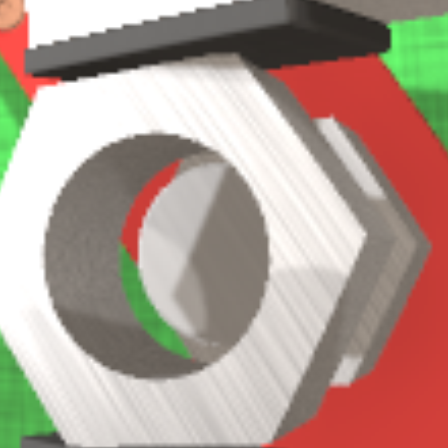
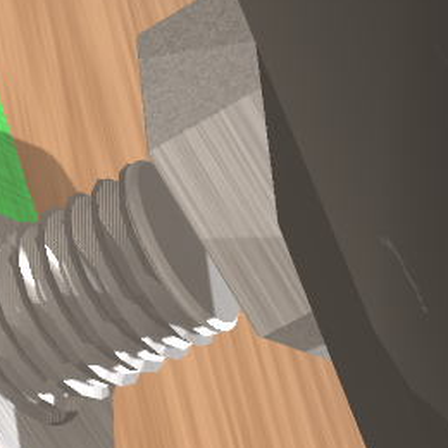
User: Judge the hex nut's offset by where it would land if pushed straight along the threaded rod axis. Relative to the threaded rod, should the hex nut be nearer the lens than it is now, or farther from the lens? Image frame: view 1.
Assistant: Farther
